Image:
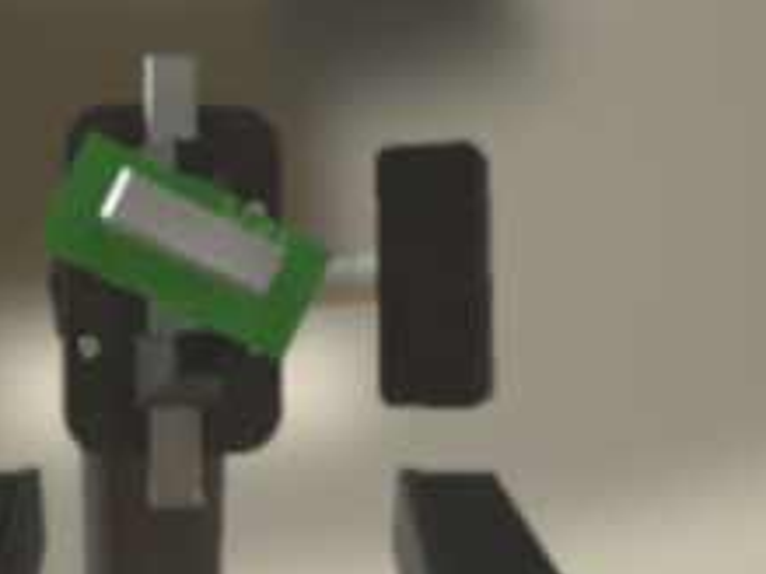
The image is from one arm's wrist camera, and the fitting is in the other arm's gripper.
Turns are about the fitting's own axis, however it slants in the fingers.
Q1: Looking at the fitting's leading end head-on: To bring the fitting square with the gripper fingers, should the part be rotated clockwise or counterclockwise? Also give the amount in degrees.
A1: Counterclockwise, 27°
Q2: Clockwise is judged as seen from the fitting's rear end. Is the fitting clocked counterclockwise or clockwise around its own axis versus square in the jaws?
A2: Counterclockwise
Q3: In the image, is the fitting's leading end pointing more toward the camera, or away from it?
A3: Toward
